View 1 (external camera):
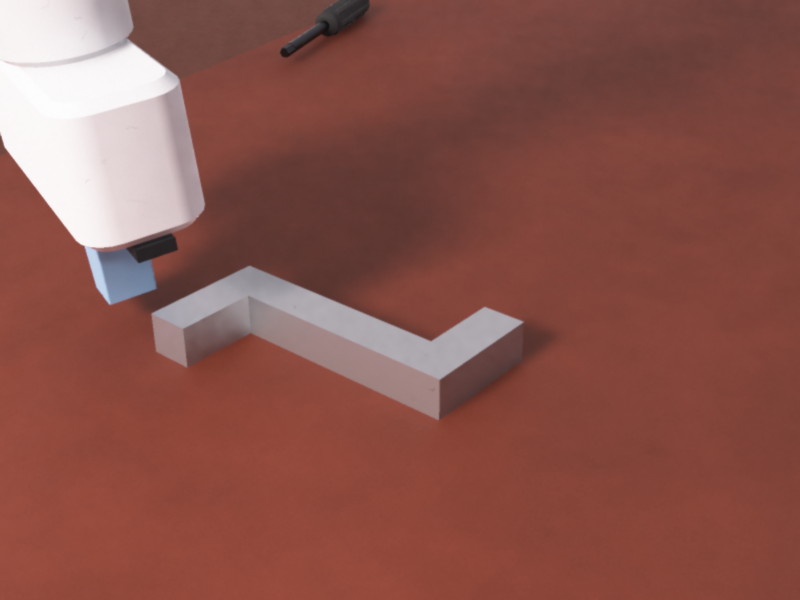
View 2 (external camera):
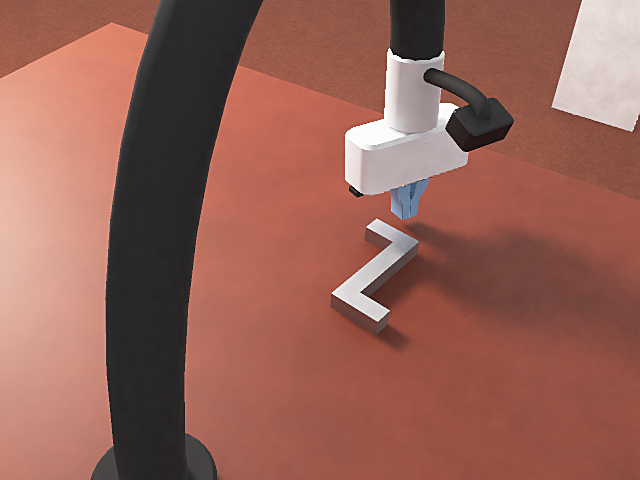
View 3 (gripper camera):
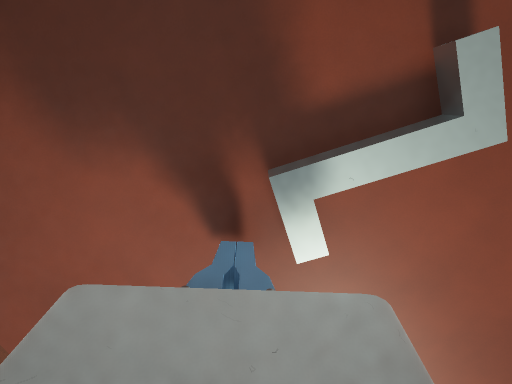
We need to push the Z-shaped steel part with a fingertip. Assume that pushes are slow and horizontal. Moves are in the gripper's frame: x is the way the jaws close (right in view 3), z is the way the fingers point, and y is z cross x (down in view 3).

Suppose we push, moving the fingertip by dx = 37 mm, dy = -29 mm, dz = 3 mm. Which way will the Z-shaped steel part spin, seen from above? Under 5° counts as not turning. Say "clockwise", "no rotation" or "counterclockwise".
no rotation
